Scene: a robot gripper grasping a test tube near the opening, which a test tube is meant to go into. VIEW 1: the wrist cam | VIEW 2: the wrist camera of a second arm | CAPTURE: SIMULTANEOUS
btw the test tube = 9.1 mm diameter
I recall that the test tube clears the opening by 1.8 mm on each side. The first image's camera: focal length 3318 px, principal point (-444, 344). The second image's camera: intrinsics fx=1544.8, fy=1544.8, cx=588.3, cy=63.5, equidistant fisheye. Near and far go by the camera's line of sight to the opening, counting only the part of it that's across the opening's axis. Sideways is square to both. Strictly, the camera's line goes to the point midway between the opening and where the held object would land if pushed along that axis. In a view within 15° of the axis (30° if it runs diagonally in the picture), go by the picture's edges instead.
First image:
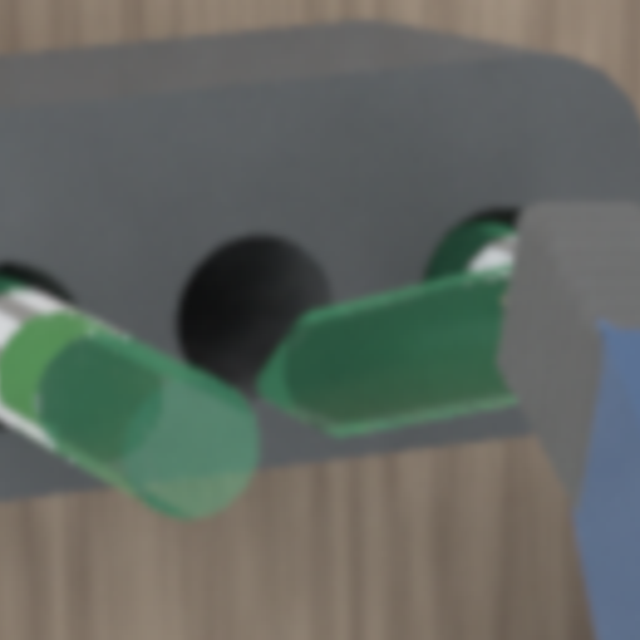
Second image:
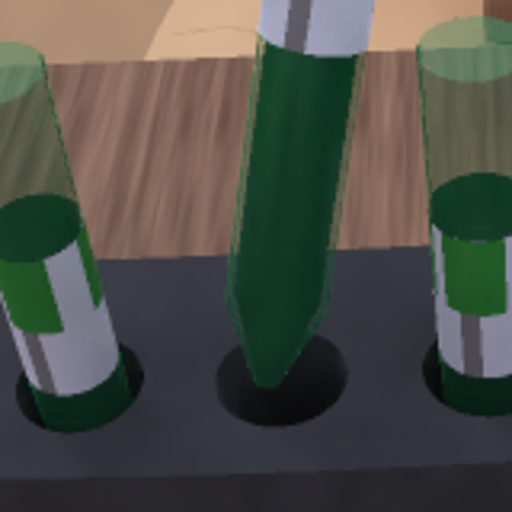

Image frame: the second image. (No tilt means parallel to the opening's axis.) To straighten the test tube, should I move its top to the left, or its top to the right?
Top to the left

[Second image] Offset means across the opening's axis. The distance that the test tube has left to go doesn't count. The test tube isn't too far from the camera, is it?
No, it isn't.

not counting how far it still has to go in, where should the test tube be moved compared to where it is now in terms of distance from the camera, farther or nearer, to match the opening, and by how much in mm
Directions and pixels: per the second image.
farther, 4.2 mm

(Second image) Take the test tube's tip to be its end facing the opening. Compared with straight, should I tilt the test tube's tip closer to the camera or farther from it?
Farther from the camera.

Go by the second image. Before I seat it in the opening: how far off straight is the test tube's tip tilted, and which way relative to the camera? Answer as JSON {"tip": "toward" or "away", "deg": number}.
{"tip": "toward", "deg": 14}

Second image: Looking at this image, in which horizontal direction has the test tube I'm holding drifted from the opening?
To the left.

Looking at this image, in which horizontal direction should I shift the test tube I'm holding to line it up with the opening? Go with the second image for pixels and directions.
To the right.
